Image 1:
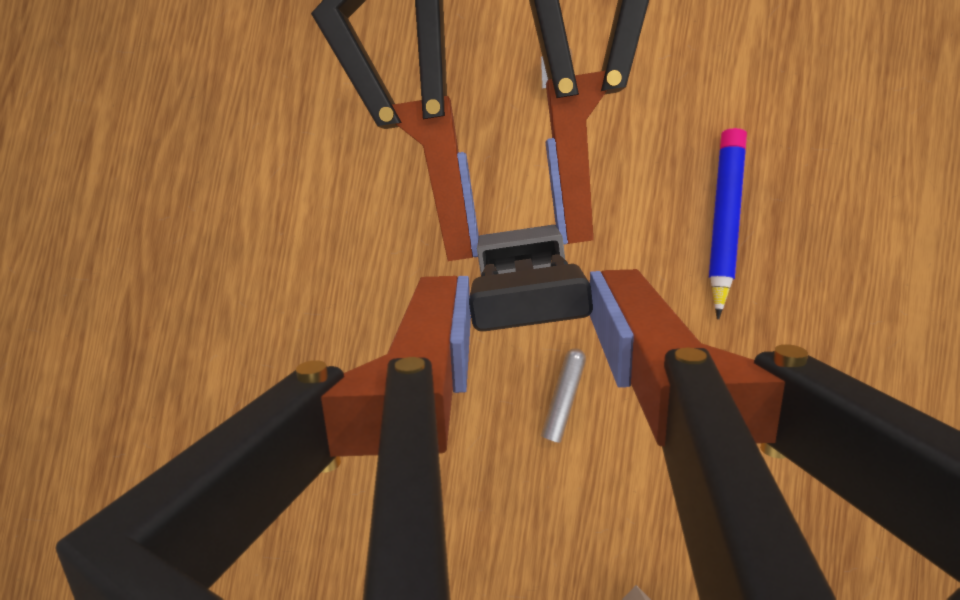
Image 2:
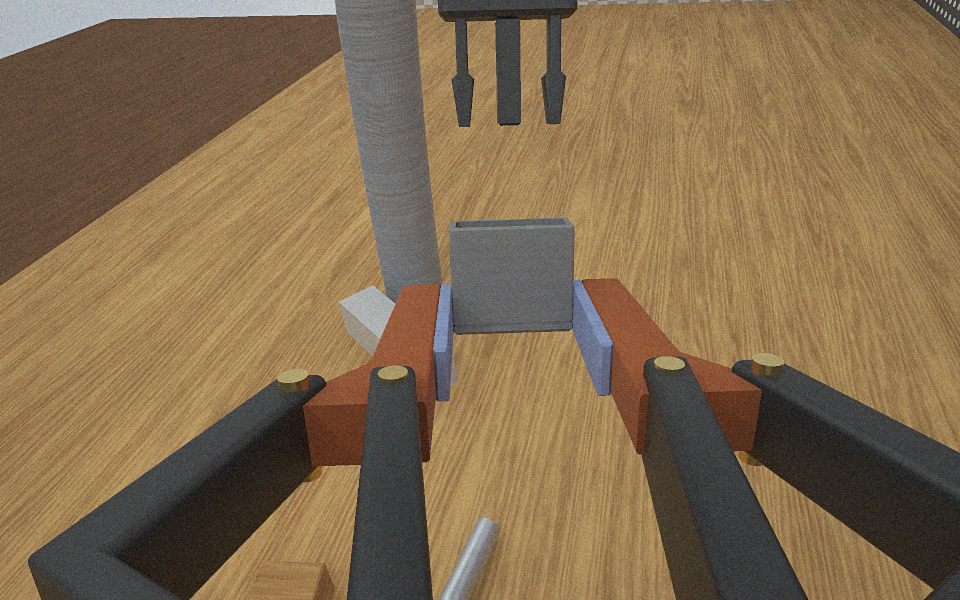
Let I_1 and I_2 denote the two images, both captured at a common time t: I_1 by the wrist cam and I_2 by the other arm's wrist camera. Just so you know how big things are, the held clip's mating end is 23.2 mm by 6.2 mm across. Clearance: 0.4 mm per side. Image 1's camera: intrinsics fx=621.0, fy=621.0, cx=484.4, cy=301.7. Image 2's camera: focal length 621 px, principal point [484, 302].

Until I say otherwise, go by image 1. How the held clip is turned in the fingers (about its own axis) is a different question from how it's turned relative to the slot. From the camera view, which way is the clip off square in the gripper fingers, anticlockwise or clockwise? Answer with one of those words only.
anticlockwise
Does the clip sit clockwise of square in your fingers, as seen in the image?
No
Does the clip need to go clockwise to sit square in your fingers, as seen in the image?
Yes
